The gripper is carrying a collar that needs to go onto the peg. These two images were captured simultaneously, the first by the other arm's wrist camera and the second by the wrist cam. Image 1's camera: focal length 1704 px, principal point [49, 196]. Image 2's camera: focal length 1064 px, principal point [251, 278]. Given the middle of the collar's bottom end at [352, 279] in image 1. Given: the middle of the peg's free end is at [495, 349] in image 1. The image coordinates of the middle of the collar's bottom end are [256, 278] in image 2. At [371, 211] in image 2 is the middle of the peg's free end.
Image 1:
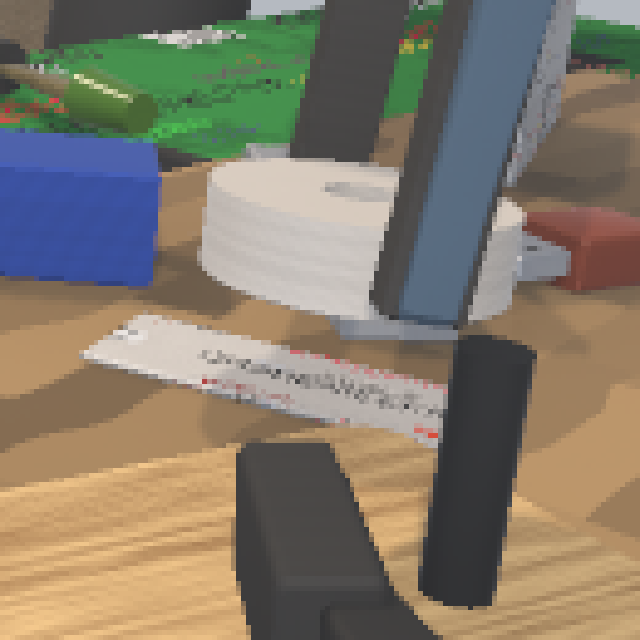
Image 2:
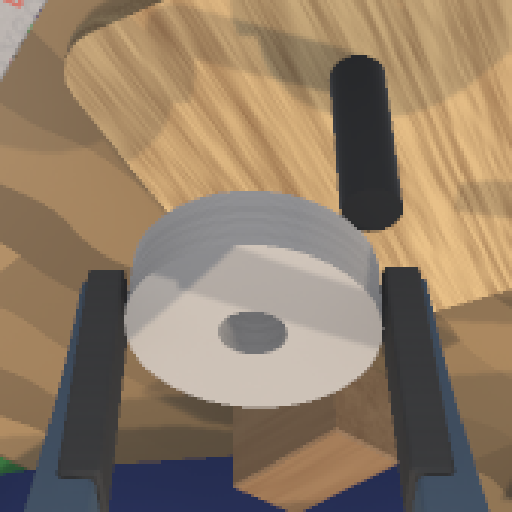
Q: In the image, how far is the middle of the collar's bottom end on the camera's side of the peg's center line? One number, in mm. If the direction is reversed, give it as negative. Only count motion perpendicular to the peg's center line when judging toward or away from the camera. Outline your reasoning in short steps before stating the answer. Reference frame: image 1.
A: Image 1: leading end at [352, 279], peg at [495, 349]
Image 2: leading end at [256, 278], peg at [371, 211]
Let g be the gap along the axis, d the offset away from image 1's camera, and s the offset to the right in image 1
s ≈ -15.6 mm
In image 1 it looks 4.8 mm out along the axis: 0.95 g + 0.32 d + 0.01 s = 4.8
In image 2 it looks -16.6 mm across the axis (right is positive): -0.88 d + 0.48 s = -16.6
Solving: g = 1.7 mm, d = 10.4 mm
So: -10.4
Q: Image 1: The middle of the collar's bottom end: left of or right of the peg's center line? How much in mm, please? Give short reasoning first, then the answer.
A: Leading end at [352, 279], peg at [495, 349]
Gap along the axis ≈ 1.8 mm
Pushed straight on, it lands at [350, 294]
Its miss has a component of 151.1 px left
Scale that way ≈ 9.7 px/mm
Offset = 151.1 / 9.7 = 15.6 mm
So: left, 15.6 mm
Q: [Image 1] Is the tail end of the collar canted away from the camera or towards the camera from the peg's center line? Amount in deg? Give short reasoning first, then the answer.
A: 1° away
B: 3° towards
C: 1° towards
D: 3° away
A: If it were straight, the collar would be seen about 73° from end-on
It's seen about 76° from end-on
Its tail end leans 76 - 73 = 3° away from the camera, so its leading end points towards the camera
So: D
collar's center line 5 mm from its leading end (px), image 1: [358, 234]
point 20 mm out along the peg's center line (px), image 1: [526, 159]
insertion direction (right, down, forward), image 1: [-0.08, 0.96, 0.27]
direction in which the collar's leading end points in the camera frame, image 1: [-0.09, 0.97, 0.22]
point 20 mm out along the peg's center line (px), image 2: [385, 333]
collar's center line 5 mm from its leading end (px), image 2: [254, 306]
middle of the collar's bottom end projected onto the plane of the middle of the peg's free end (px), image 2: [255, 268]
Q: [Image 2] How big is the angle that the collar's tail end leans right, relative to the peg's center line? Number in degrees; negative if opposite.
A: -3
